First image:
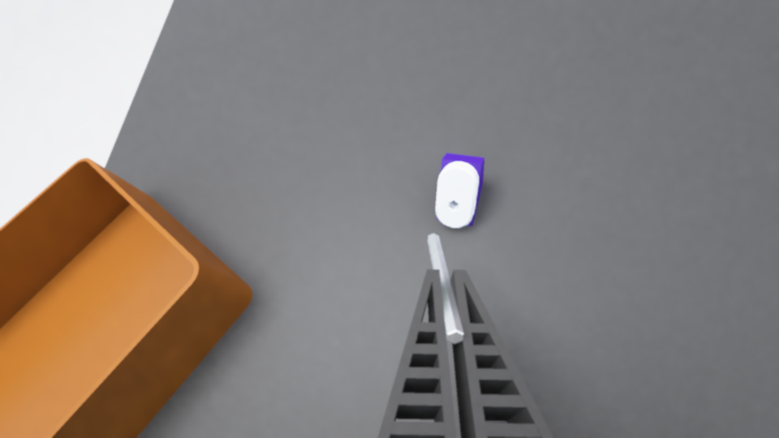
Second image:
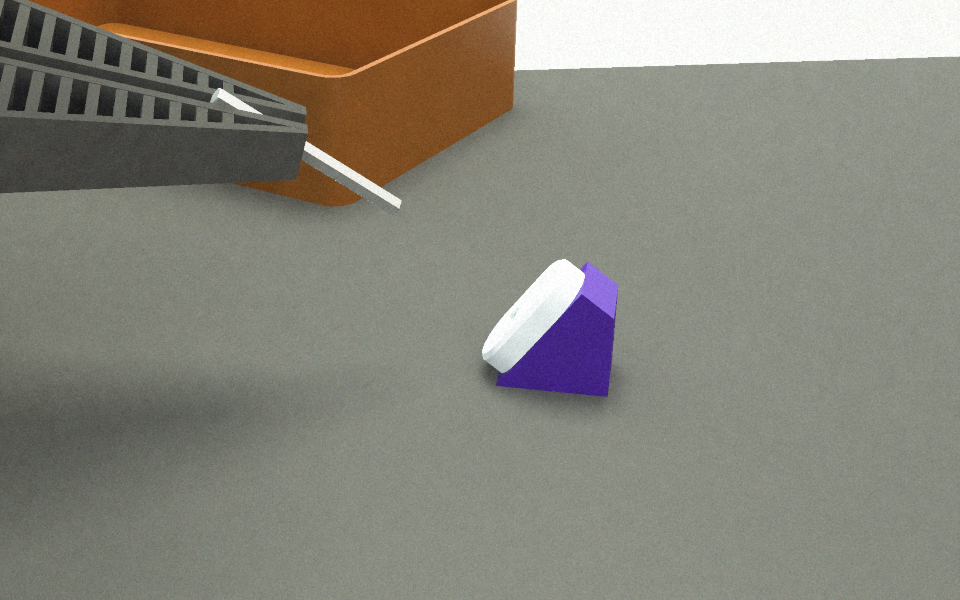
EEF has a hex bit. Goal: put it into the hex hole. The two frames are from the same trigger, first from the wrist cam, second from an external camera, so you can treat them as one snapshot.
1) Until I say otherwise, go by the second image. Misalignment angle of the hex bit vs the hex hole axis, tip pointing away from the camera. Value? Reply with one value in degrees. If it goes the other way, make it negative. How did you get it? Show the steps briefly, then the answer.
If it were straight, the hex bit would be seen about 85° from end-on
It's seen about 65° from end-on
Its rear end leans 85 - 65 = 20° toward the camera, so its tip points away from the camera
=> 20

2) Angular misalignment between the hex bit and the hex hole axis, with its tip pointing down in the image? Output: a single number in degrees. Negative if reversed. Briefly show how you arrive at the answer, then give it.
Tip at (396, 207)
50 mm back along its center line: (242, 112)
If it were straight, that would be at (245, 91)
The difference has a component of 18.5 px down in the image
At about 3.88 px/mm, that's 18.5 / 3.88 = 4.8 mm
Its rear end leans asin(4.8 / 50) = 6° that way, so its tip points up in the image
=> -6

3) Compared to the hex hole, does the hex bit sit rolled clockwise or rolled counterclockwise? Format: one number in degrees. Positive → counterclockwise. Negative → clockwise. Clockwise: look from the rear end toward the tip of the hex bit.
0

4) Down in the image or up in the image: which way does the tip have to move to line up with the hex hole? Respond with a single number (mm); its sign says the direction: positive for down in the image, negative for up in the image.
4.5

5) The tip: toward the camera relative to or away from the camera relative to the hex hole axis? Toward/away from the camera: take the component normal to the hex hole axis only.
Toward

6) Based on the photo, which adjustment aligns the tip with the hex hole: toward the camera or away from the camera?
Away
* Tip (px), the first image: (433, 238)
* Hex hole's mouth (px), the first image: (453, 205)
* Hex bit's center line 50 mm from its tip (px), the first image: (450, 317)
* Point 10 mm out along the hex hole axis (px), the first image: (449, 214)
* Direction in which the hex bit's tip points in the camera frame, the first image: [0.01, -0.43, 0.90]
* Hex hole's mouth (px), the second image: (511, 316)
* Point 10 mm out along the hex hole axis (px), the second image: (483, 294)
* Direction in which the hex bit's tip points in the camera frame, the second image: [0.75, 0.45, 0.49]
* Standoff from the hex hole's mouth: 43.7 mm
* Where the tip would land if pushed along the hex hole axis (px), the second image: (522, 304)
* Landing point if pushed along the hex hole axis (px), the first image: (454, 197)
